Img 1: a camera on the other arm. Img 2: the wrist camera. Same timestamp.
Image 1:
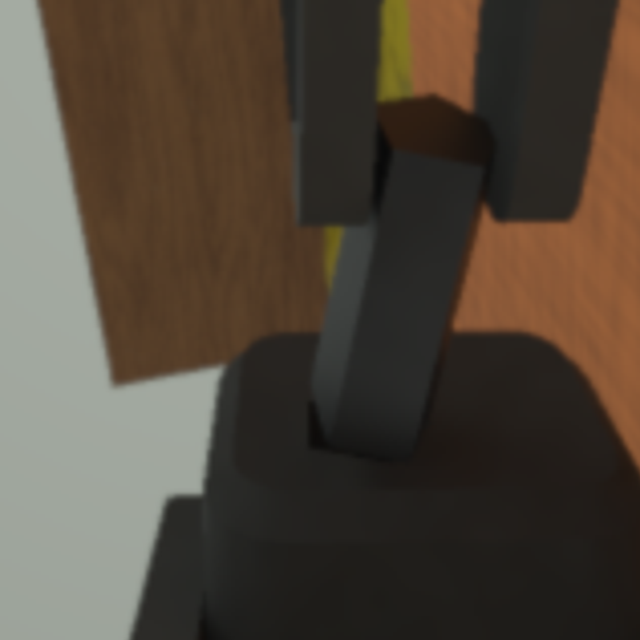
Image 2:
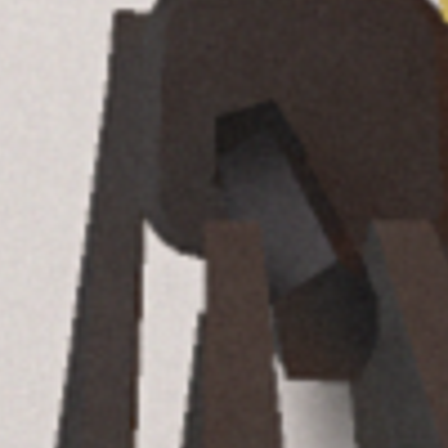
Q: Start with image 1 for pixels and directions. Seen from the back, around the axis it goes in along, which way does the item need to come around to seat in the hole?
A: Clockwise
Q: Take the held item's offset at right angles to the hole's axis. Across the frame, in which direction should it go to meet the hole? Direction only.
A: left
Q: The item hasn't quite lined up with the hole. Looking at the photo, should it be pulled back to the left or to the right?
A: It should be pulled back to the left.
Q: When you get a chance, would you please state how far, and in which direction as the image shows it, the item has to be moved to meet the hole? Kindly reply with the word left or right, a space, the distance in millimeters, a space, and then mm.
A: left 0.6 mm
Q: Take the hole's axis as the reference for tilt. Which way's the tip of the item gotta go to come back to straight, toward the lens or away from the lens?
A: Toward
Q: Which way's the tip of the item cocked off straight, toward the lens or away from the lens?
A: Away
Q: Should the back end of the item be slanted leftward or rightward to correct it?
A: It should be slanted leftward.
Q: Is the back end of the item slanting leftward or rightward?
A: It slants rightward.
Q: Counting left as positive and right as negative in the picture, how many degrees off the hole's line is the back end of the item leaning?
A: -11°
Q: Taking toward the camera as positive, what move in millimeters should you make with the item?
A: -2.0 mm
